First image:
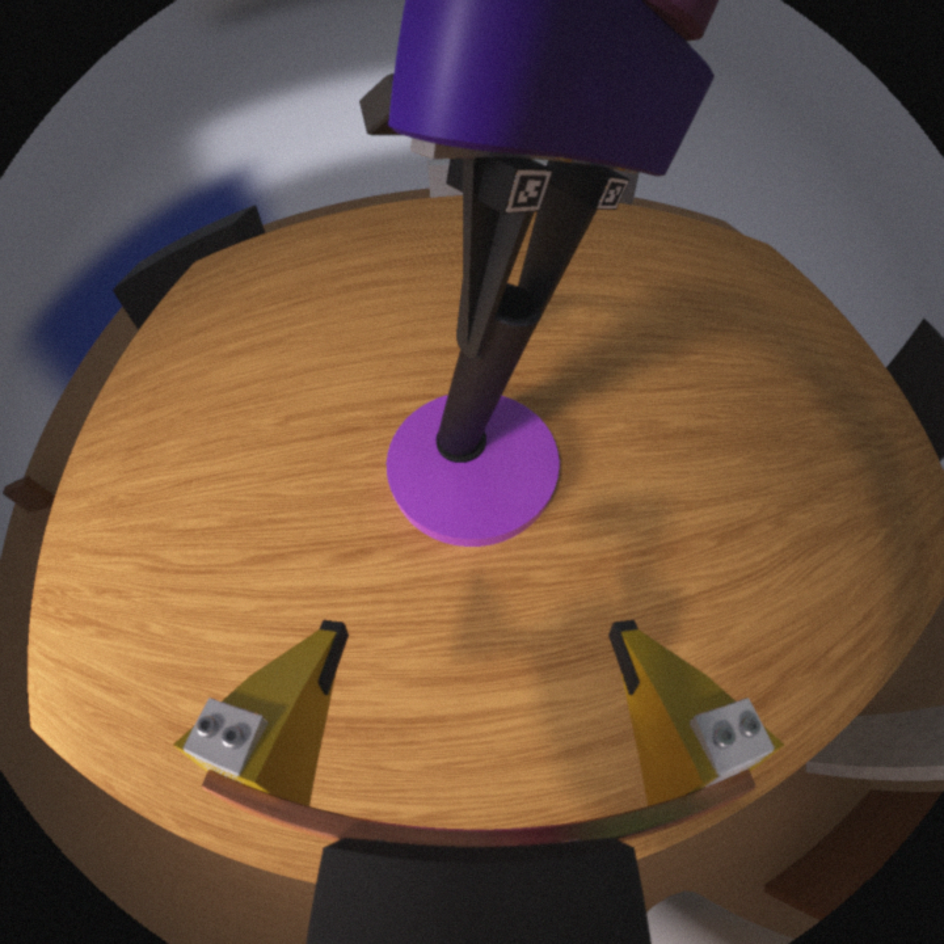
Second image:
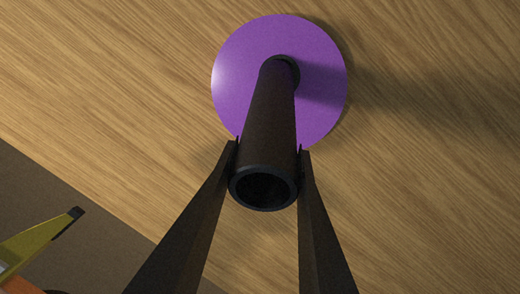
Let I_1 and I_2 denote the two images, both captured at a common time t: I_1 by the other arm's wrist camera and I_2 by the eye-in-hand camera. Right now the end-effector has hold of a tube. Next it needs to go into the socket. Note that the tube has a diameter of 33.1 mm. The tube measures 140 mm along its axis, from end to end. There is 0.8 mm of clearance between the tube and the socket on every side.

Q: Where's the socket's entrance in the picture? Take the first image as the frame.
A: (461, 438)
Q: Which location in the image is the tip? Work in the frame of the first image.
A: (458, 436)
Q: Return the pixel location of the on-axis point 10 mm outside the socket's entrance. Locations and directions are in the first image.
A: (460, 431)
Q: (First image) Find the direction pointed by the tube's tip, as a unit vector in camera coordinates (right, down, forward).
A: [-0.23, 0.38, 0.90]
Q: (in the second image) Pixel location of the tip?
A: (275, 77)
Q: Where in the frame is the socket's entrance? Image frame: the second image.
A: (278, 77)
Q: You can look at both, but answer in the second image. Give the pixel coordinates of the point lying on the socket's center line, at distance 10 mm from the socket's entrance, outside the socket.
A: (277, 78)
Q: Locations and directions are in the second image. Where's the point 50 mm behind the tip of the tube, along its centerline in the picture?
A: (273, 101)
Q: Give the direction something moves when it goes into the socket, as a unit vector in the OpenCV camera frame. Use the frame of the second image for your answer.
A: [0.18, -0.41, 0.89]
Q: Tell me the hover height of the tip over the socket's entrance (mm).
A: 4.3 mm
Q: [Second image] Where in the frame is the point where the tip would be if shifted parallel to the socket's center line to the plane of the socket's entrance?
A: (276, 77)
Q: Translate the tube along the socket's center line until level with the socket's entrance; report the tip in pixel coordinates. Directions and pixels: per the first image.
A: (458, 440)
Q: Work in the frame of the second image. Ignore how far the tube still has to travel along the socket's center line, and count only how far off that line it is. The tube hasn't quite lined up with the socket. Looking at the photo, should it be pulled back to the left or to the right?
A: It should be pulled back to the right.
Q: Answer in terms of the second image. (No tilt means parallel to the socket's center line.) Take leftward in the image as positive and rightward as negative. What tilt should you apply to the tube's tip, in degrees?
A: -4°
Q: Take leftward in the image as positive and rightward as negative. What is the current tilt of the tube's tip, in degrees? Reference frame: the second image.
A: 4°
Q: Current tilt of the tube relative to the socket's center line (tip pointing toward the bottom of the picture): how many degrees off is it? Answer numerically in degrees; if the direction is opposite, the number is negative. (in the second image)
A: -14
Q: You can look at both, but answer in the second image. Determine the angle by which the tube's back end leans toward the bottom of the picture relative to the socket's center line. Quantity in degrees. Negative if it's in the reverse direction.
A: 14
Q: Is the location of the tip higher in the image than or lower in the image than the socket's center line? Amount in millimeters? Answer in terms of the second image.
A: higher, 0.4 mm
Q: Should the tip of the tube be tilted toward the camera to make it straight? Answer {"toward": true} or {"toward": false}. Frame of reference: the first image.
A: {"toward": true}
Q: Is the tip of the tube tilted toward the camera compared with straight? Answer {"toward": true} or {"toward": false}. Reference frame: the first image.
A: {"toward": false}
